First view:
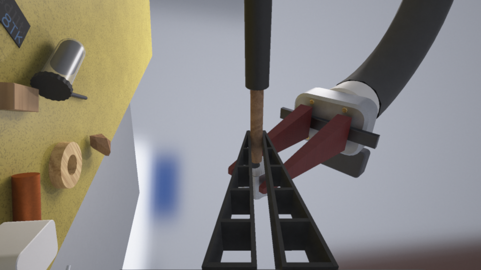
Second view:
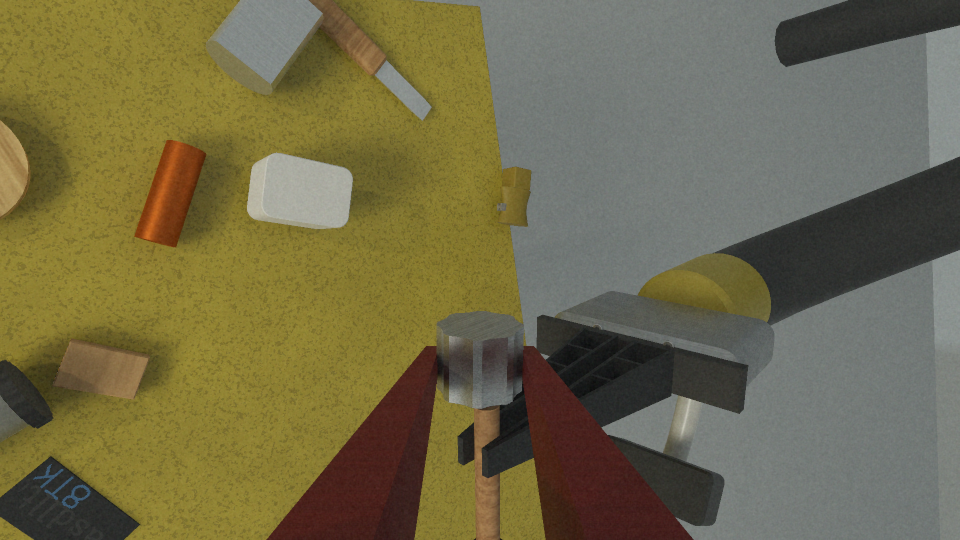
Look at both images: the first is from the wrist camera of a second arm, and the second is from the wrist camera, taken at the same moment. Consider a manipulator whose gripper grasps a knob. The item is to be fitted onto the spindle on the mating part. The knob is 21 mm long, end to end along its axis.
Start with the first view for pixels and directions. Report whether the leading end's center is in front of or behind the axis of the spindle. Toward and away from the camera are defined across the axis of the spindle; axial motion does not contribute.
behind

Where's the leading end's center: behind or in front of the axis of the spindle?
behind

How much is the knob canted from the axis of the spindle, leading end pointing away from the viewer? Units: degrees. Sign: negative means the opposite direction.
0

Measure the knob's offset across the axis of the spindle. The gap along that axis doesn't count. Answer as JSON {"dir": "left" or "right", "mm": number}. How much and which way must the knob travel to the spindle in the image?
{"dir": "right", "mm": 1.2}

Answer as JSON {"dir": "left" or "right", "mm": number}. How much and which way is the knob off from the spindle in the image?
{"dir": "left", "mm": 1.2}

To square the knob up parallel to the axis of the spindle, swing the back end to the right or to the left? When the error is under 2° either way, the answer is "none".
none

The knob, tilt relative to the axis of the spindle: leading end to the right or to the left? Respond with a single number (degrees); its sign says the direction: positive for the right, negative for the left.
-1
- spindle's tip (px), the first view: [256, 159]
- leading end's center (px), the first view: [254, 164]
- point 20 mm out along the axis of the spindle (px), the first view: [255, 181]
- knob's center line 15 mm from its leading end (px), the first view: [254, 181]
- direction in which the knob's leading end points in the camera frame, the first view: [-0.05, -0.87, -0.49]
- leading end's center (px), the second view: [479, 388]
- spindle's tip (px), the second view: [486, 404]
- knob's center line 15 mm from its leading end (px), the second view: [479, 343]
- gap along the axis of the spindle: 5.8 mm
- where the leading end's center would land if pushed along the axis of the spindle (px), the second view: [479, 405]
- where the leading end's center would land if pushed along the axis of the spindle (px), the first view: [254, 158]
